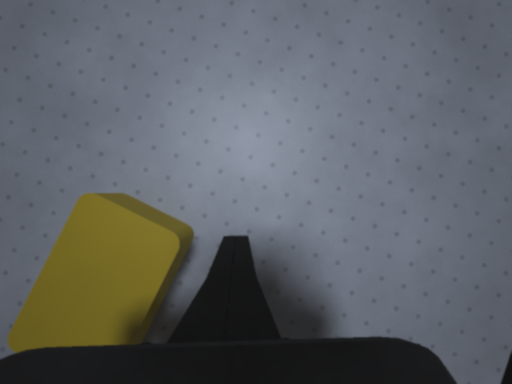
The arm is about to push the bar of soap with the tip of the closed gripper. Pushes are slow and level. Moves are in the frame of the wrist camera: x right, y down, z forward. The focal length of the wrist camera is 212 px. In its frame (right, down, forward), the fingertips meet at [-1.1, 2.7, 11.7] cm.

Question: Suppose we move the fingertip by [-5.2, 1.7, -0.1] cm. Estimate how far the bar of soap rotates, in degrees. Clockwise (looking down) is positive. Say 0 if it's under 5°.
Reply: -14

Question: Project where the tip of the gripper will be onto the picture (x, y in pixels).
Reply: [141, 271]
